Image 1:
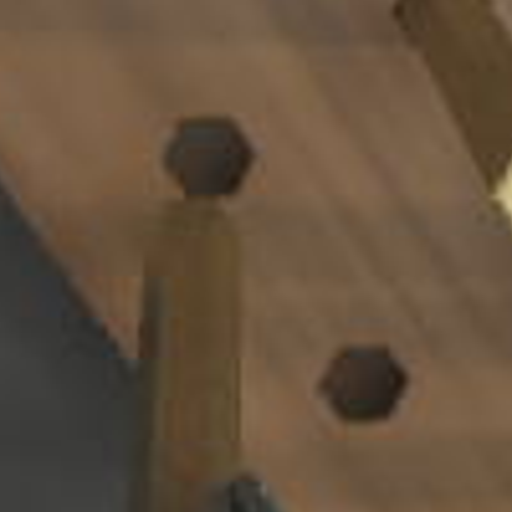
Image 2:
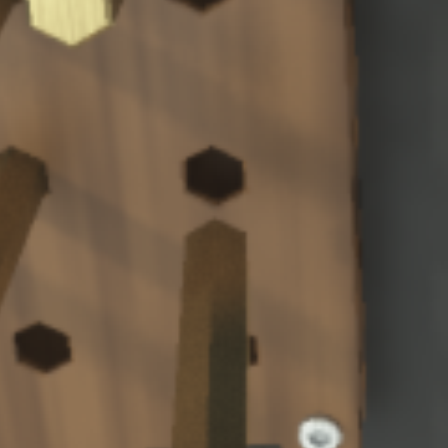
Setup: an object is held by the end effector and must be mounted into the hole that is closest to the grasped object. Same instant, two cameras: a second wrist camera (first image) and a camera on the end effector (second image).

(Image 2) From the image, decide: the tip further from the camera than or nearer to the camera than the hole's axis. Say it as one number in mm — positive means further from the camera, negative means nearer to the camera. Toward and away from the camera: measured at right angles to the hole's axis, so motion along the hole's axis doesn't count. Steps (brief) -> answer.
Image 2: tip at (216, 247), hole at (214, 178)
Image 1: tip at (193, 232), hole at (208, 159)
Let g be the gap along the axis, d the offset away from image 2's camera, and s the offset to the right in image 2
s ≈ 2.2 mm
In image 2 it looks 7.7 mm out along the axis: 0.51 g + 0.86 d - 0.01 s = 7.7
In image 1 it looks 6.0 mm out along the axis: 0.25 g - 0.94 d + 0.22 s = 6.0
Solving: g = 17.3 mm, d = -1.3 mm
Final answer: -1.3

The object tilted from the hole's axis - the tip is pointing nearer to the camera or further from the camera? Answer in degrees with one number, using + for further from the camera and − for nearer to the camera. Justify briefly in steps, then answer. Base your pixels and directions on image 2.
If it were straight, the object would be seen about 33° from end-on
It's seen about 25° from end-on
Its tail end leans 33 - 25 = 8° nearer to the camera, so its tip points further from the camera
Final answer: 8

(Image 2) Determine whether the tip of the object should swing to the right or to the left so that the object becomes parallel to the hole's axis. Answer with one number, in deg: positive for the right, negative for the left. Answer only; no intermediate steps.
5
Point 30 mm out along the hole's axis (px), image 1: (216, 253)
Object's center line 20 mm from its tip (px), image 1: (189, 342)
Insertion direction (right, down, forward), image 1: [-0.03, -0.32, 0.95]
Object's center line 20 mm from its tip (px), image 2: (214, 328)
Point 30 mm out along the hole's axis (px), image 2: (181, 313)
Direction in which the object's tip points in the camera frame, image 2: [0.00, -0.47, 0.88]
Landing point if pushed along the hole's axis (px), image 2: (233, 173)
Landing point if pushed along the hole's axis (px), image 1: (189, 180)

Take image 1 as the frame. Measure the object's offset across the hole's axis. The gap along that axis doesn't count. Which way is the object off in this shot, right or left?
It's off to the left.
